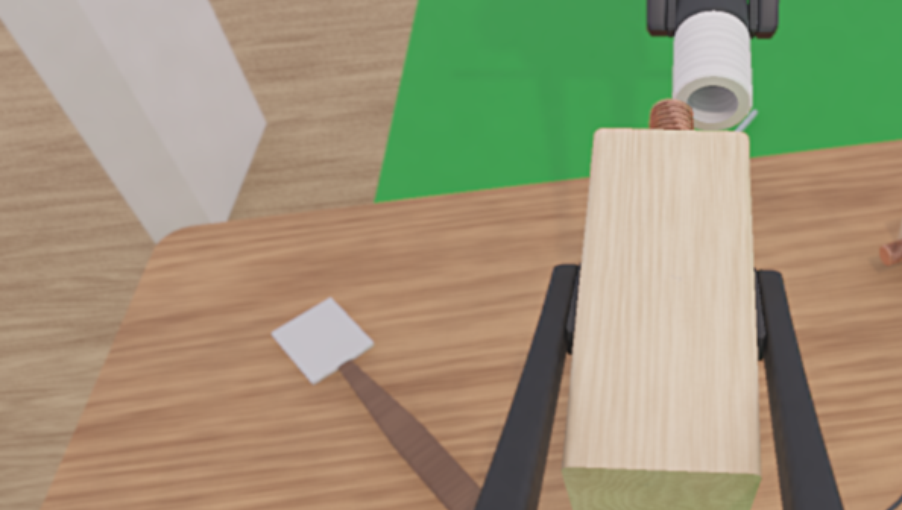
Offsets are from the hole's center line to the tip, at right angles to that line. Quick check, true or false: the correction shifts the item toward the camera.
True

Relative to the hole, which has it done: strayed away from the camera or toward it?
away

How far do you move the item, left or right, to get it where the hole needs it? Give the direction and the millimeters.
9 mm right

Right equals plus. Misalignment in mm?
-9 mm

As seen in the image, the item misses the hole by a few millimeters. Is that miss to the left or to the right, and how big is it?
To the left, 9 mm
